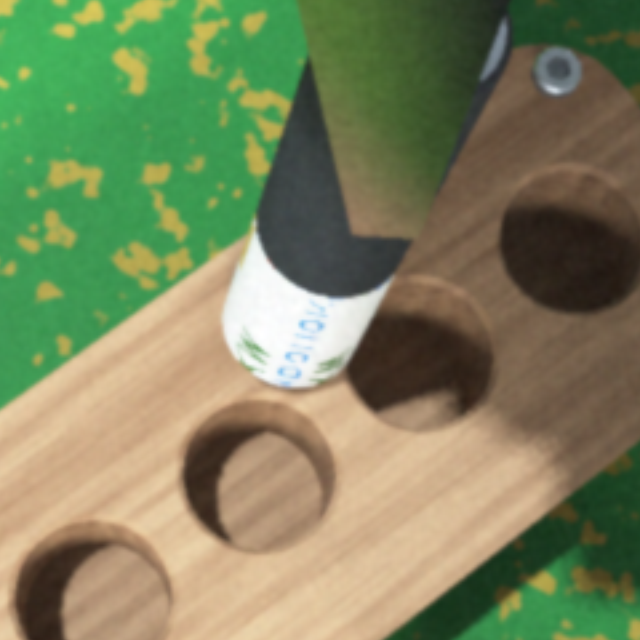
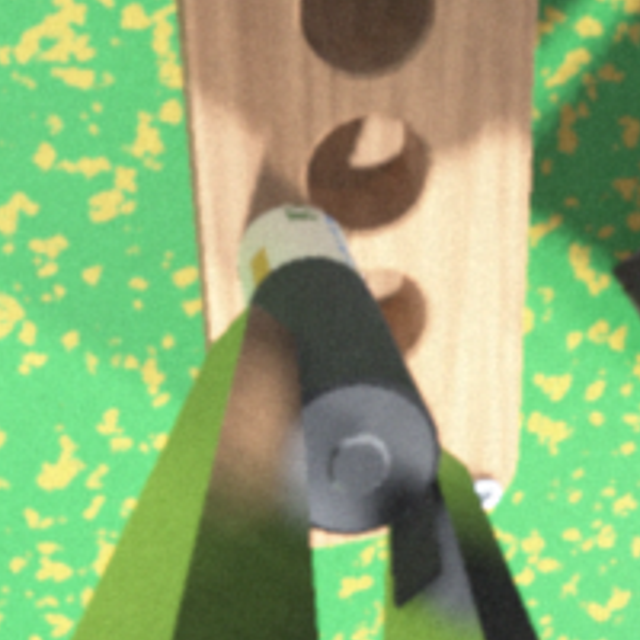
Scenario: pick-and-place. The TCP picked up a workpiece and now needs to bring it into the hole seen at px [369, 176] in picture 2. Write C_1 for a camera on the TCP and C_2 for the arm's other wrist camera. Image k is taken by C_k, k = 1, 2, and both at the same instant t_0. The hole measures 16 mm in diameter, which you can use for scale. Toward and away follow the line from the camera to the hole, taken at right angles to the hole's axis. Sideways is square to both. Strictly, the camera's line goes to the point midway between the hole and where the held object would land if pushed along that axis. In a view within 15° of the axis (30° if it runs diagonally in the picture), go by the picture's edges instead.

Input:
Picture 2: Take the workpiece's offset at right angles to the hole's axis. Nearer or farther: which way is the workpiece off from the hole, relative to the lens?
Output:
Farther
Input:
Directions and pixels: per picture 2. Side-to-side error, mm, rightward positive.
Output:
-13.0 mm
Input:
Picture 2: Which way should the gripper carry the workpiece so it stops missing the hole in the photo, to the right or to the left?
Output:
It should carry it to the right.
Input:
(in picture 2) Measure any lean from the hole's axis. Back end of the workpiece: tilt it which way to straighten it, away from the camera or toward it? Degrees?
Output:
Away from the camera, 10°
